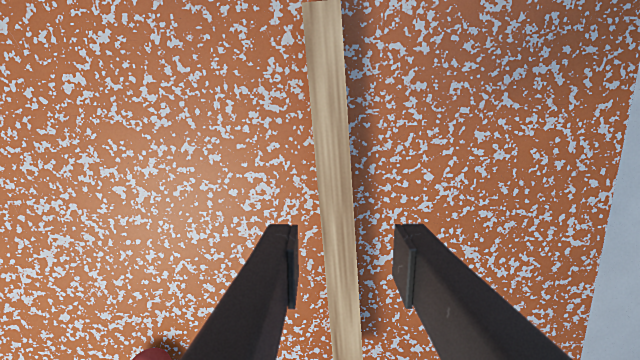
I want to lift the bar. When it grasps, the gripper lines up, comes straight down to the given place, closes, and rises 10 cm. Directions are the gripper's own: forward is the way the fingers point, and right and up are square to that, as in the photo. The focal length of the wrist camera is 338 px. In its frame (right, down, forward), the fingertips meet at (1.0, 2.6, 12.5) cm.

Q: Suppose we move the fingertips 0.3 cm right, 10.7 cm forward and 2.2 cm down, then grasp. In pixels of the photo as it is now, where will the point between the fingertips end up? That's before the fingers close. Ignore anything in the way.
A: (336, 210)

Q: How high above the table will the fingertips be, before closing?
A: 3.5 cm

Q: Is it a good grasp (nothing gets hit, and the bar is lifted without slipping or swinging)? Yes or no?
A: No
